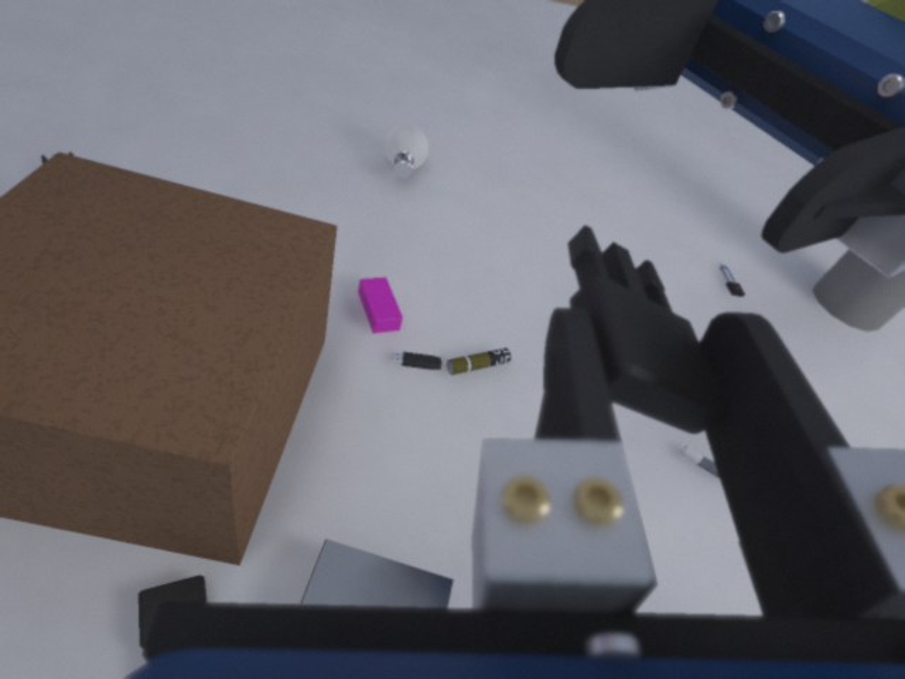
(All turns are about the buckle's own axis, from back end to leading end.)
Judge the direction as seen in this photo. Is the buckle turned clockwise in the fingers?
yes
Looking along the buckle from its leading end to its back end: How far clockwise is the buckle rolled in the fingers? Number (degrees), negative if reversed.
-31
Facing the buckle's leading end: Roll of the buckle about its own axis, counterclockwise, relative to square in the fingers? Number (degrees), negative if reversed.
31
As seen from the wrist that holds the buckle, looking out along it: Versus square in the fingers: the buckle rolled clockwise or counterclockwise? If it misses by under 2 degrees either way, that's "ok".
clockwise
